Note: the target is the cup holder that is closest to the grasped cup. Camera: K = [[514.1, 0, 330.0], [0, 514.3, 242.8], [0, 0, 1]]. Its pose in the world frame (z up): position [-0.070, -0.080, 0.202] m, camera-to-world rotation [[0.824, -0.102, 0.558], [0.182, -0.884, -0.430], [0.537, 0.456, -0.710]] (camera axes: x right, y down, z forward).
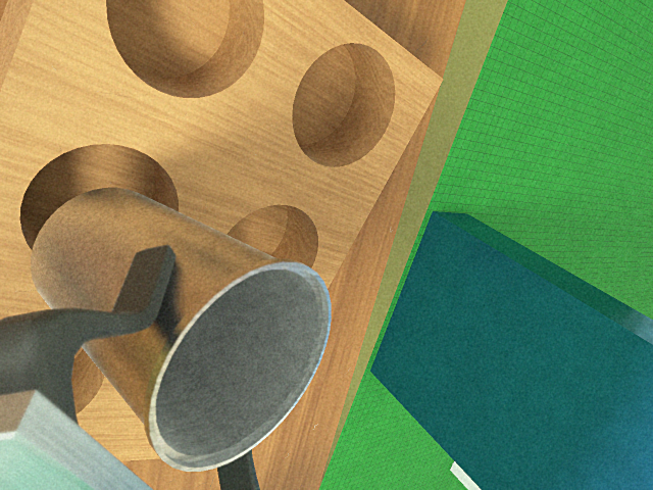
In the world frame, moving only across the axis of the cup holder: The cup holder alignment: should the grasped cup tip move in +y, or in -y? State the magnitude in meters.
0.0065 m +y
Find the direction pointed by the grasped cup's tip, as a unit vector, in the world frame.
[-0.25, -0.06, -0.97]
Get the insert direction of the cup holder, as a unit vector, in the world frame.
[0.00, 0.00, -1.00]
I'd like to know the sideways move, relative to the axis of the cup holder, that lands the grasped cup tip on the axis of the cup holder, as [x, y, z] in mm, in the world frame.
[2.9, 6.5, 0.0]
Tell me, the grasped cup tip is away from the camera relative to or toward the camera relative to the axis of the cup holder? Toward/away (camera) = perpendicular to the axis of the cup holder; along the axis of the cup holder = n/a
Away
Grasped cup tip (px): [104, 253]
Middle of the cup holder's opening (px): [105, 215]
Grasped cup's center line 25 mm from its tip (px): [150, 288]
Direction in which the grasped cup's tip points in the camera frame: [-0.74, -0.36, 0.57]
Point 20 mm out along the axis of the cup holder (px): [121, 245]
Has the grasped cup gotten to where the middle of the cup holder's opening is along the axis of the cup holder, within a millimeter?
No
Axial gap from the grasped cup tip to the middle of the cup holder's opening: 0.0121 m
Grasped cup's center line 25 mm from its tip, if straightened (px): [126, 298]
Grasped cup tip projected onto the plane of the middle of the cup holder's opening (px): [96, 235]
